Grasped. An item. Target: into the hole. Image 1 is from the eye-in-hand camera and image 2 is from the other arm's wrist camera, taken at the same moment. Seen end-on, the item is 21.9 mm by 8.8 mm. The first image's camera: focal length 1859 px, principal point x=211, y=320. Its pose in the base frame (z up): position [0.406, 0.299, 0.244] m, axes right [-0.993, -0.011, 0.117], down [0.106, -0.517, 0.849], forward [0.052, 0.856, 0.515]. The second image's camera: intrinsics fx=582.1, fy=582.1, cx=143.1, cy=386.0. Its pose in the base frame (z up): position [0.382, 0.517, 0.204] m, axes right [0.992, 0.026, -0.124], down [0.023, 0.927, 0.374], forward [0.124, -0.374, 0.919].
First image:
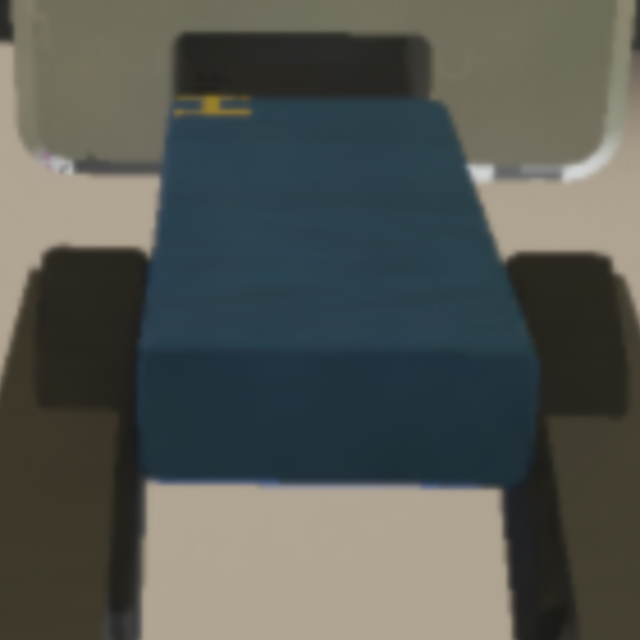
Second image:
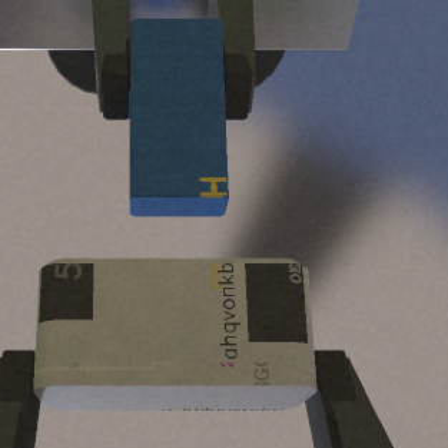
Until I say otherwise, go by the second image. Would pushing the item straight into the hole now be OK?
Yes. It's lined up and straight, so guide it straight in.
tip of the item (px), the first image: x=307, y=151
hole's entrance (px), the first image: x=300, y=86
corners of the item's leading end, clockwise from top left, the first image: x=168, y=95, x=450, y=98, x=444, y=205, x=168, y=202
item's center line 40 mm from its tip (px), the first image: x=330, y=363
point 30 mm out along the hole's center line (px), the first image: x=313, y=201
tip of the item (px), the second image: x=178, y=207
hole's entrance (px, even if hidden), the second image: x=179, y=282
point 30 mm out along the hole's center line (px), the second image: x=177, y=160
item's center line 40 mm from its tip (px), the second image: x=175, y=58
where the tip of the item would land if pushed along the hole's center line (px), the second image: x=179, y=282
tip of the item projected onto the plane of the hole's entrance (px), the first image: x=300, y=86
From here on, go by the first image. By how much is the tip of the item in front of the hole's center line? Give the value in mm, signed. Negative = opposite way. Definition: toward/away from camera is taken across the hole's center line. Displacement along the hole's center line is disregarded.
0.0
